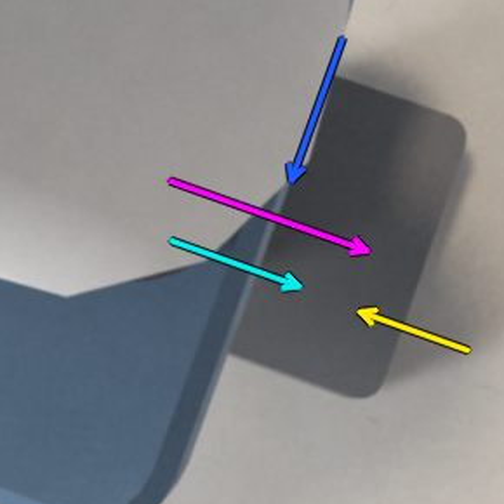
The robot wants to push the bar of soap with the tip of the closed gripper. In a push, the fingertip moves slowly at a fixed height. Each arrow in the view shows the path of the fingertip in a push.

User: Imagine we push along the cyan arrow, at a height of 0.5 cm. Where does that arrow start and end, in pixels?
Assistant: From [172, 241] to [298, 286]

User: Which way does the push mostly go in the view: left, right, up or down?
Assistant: right

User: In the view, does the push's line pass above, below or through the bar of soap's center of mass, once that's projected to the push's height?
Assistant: Below it

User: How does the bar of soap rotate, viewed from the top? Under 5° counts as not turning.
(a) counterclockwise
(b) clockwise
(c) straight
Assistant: a
